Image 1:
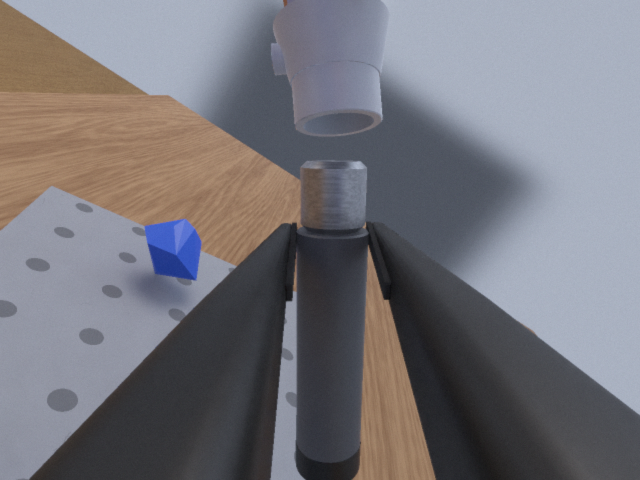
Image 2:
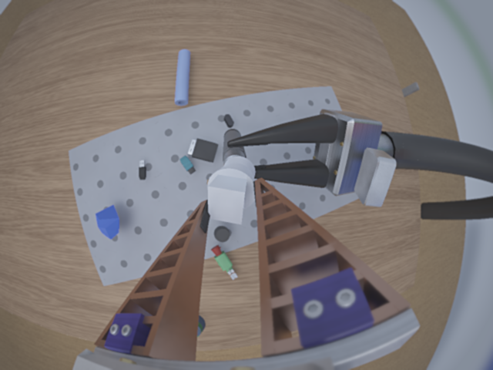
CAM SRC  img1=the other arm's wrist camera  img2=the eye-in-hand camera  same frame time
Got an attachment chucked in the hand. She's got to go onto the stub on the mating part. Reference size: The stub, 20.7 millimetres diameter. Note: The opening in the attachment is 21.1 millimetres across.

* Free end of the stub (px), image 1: x=334, y=160
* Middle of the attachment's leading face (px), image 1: x=338, y=124
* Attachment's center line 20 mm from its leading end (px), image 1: x=333, y=58
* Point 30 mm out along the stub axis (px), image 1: x=336, y=57
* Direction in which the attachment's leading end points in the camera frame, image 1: [0.08, 1.00, -0.02]
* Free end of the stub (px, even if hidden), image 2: x=235, y=167
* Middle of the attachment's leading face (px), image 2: x=239, y=170
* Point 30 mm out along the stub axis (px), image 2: x=236, y=182
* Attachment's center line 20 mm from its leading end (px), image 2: x=234, y=183
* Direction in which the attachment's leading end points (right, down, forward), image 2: [0.17, -0.55, 0.82]
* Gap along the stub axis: 10.7 mm
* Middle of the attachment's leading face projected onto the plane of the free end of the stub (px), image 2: x=238, y=165
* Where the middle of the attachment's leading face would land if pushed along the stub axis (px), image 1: x=337, y=161

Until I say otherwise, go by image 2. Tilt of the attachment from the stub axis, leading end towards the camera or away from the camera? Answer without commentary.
Towards

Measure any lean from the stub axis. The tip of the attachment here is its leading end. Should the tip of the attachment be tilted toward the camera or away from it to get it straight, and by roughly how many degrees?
Away from the camera, 4°

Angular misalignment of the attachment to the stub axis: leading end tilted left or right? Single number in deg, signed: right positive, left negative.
14

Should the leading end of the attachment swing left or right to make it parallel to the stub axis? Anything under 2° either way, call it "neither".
Left

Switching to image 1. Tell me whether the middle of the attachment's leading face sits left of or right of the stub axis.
Right

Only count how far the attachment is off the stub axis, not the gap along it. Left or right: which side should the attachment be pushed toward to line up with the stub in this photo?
left
